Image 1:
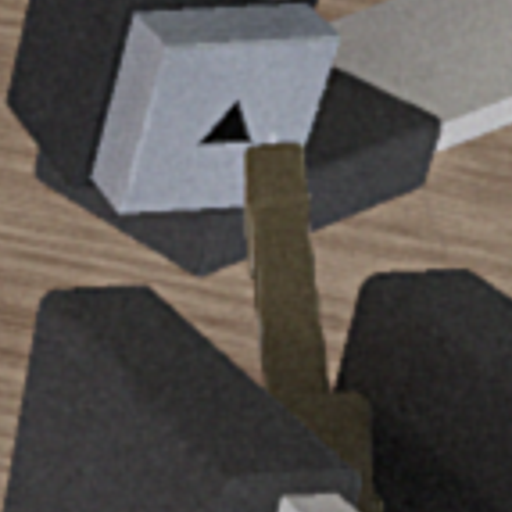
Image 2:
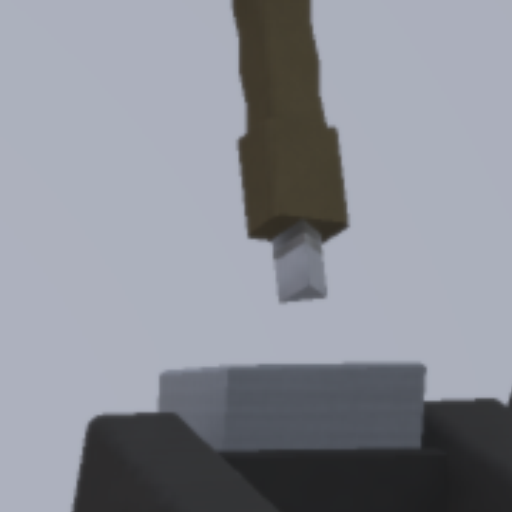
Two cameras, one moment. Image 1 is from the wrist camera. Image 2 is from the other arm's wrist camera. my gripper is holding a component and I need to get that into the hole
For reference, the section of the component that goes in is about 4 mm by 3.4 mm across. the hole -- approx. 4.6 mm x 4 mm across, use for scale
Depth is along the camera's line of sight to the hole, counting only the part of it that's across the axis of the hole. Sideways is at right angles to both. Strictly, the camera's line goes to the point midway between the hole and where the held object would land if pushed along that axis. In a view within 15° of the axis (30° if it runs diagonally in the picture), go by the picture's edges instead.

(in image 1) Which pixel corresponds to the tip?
(269, 150)
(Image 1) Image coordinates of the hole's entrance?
(229, 129)
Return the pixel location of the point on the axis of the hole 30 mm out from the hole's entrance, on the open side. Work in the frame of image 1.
(390, 306)
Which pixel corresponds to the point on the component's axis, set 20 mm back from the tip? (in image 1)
(282, 265)
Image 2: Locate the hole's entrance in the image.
(286, 366)
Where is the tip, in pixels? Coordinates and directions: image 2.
(305, 295)
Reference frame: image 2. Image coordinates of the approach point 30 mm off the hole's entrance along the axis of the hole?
(306, 14)
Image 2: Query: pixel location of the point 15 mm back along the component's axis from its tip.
(287, 142)
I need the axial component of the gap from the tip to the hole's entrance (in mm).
6.2
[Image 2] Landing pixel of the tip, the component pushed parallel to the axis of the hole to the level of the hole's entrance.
(301, 366)
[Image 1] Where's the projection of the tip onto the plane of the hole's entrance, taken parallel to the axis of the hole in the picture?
(239, 117)
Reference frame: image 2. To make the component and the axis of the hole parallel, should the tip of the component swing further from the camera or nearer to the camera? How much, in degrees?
20° further
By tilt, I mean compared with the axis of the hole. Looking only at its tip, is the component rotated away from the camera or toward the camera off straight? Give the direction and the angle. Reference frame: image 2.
Toward the camera, 20°
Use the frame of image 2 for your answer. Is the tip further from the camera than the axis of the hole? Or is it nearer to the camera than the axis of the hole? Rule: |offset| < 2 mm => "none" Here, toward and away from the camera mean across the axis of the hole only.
none
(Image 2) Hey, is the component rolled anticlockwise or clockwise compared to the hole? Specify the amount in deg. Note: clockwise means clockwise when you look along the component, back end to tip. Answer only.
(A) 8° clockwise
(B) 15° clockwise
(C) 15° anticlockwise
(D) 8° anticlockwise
C
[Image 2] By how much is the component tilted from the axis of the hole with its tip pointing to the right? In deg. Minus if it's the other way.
8
